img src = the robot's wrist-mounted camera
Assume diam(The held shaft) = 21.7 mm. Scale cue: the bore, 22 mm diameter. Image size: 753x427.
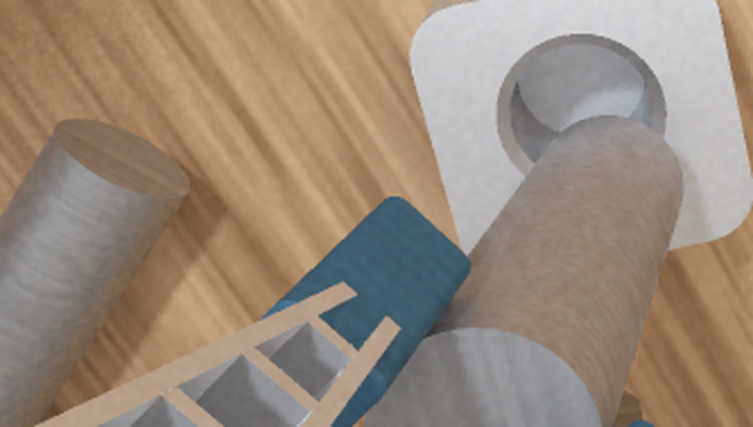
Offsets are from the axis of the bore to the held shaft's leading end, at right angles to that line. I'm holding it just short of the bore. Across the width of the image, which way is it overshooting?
To the right.
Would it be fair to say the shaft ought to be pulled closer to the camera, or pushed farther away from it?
pulled
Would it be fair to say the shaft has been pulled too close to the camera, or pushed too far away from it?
pushed
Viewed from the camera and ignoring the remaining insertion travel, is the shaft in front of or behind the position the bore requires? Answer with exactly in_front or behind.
behind
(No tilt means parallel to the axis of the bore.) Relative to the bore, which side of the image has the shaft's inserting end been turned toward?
Right
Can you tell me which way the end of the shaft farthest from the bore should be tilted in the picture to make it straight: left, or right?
Right
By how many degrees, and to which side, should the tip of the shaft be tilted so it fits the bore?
9° to the left
